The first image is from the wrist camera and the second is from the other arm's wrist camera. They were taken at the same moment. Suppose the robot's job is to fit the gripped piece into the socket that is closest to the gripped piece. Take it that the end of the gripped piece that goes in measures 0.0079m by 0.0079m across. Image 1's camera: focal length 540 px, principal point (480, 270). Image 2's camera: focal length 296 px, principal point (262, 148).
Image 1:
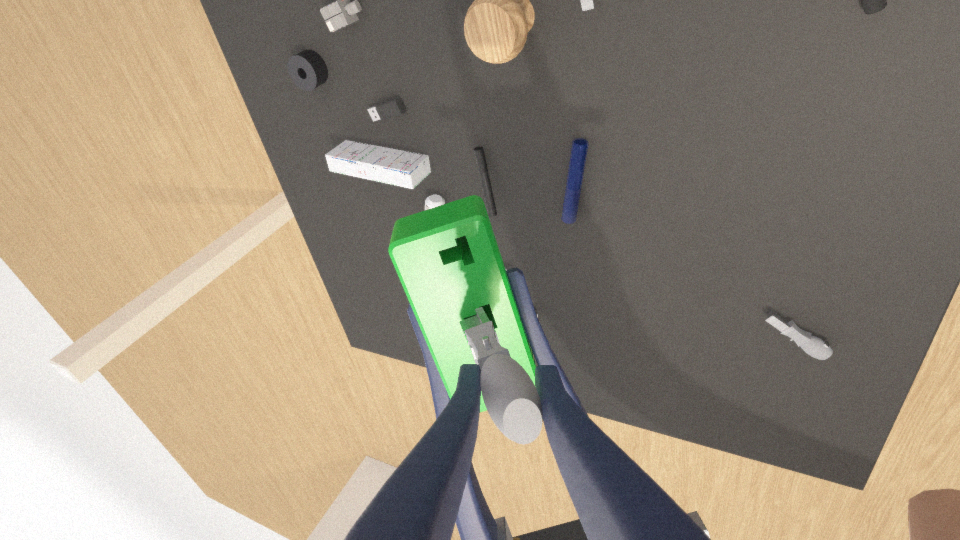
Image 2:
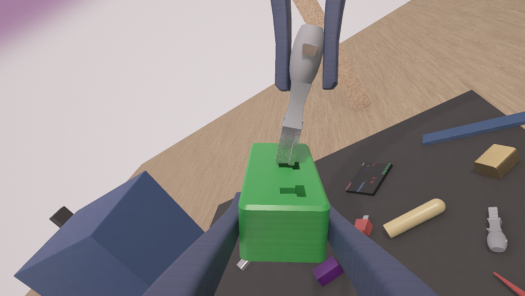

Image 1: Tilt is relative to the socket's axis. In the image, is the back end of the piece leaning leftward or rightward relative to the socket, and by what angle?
Rightward, 8.9°
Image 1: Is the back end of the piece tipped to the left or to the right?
right
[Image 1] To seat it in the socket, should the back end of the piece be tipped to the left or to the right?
left
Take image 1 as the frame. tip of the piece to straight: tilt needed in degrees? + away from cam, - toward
-6.1°
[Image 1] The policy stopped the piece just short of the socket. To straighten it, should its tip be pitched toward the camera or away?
Its tip should be pitched toward the camera.
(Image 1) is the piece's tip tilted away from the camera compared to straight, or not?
yes
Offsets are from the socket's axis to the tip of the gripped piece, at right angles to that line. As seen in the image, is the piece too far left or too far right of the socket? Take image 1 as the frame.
Too far left
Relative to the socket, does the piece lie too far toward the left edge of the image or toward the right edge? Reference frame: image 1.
It lies too far toward the left edge.
